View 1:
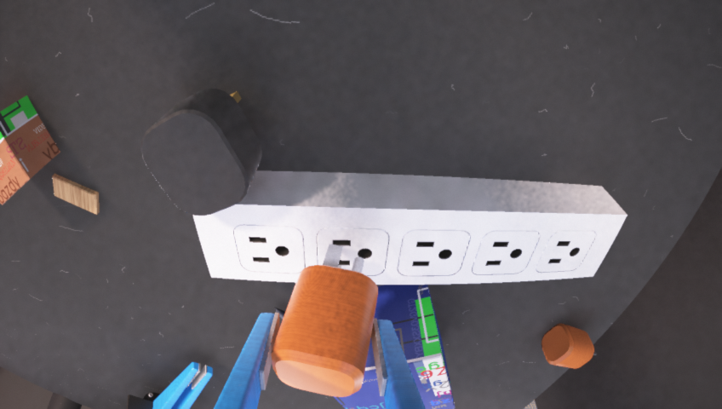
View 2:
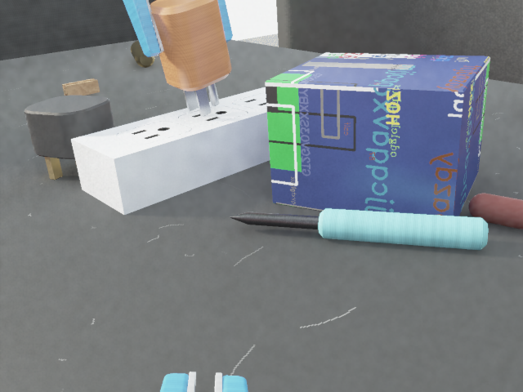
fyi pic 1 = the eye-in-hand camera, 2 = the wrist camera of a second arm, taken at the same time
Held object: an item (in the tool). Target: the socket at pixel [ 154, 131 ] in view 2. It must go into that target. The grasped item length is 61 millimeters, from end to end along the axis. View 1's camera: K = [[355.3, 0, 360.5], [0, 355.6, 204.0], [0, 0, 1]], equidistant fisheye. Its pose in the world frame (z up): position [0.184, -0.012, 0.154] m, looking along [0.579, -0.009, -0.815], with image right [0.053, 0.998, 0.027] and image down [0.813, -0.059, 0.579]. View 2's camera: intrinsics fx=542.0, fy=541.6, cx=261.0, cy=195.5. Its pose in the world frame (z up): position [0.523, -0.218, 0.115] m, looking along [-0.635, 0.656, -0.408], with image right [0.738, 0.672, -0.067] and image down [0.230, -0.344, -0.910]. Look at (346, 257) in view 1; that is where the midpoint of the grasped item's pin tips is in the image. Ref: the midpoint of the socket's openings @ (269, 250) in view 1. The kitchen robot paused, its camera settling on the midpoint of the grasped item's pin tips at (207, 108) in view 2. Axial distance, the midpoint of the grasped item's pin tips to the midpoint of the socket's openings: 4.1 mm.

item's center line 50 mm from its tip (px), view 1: (321, 354)
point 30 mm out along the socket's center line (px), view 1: (258, 299)
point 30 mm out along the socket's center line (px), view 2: (145, 74)
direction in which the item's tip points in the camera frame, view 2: [0.16, 0.82, 0.55]
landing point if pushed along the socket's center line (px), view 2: (208, 115)
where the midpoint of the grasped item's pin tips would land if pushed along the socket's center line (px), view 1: (346, 251)
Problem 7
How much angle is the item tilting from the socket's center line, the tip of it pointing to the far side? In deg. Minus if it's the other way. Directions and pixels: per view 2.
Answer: 8.3
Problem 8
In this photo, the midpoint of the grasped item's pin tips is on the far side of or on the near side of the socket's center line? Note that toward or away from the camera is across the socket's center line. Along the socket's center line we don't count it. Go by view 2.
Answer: far side
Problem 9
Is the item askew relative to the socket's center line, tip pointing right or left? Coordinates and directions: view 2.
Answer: right
